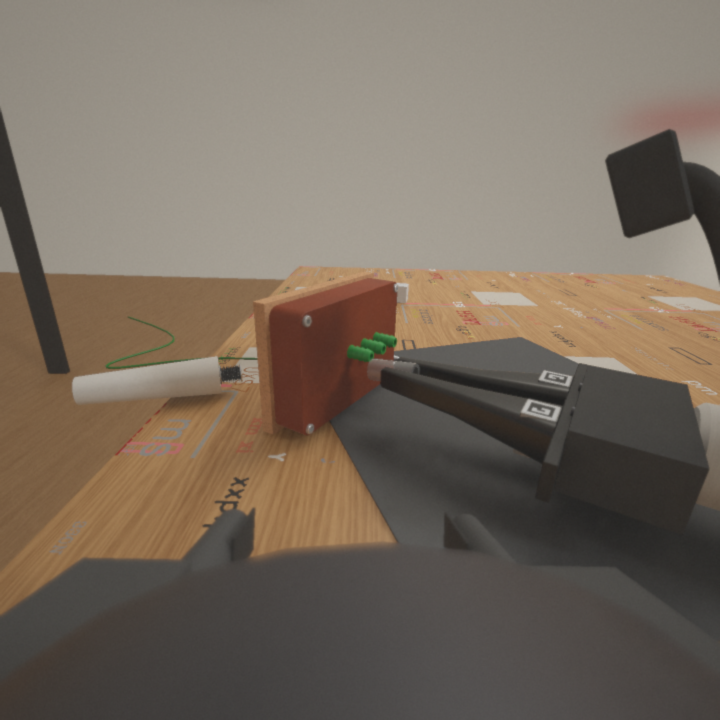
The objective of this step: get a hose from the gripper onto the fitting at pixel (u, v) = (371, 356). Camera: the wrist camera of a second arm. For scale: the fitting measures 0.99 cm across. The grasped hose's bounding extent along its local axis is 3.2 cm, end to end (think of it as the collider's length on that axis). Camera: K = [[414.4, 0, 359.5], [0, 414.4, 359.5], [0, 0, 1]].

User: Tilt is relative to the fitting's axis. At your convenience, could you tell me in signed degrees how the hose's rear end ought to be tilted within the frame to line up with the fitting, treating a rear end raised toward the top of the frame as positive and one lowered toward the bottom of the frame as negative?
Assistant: -7°
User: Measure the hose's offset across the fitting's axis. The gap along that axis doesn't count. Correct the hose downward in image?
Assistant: No
